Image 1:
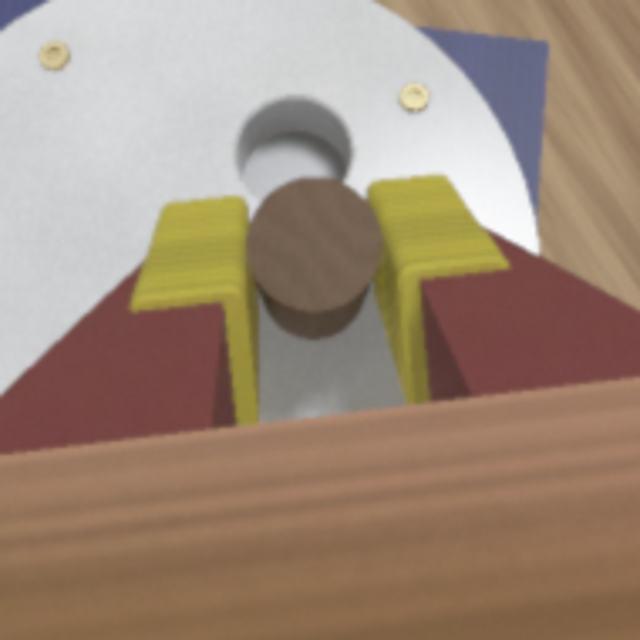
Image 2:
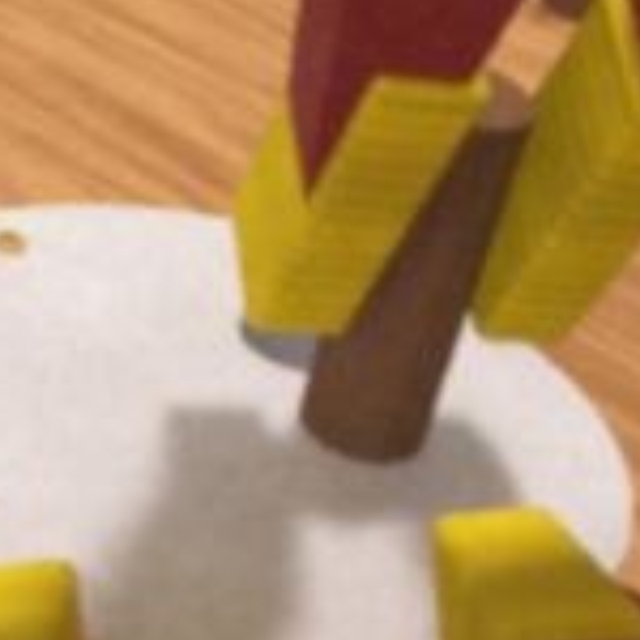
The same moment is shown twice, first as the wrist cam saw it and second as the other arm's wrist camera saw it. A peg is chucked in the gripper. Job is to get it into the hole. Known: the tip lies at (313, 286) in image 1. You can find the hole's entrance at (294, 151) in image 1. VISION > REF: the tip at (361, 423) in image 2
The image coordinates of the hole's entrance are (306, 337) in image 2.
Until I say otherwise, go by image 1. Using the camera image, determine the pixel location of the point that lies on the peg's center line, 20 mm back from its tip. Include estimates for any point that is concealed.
(314, 266)

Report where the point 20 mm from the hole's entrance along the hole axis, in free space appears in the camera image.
(291, 103)

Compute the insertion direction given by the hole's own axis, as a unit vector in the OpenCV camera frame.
[-0.05, 0.34, 0.94]

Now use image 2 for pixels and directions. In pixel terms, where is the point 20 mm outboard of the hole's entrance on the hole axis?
(346, 177)

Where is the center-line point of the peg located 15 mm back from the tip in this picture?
(398, 305)

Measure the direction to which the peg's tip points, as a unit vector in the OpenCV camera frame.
[-0.25, 0.80, 0.55]

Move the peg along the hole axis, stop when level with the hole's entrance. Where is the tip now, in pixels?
(360, 429)

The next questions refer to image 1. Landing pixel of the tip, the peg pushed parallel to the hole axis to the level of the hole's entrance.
(313, 287)

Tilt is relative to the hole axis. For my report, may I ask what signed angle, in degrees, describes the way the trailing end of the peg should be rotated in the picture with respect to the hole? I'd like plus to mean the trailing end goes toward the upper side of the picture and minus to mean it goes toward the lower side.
+4.9°

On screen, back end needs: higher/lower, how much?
Higher, 4.9°

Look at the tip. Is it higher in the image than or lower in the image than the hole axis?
lower

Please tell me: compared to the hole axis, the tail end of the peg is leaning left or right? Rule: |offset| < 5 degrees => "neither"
neither

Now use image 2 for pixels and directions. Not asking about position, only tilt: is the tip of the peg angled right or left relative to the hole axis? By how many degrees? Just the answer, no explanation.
1.8 degrees left
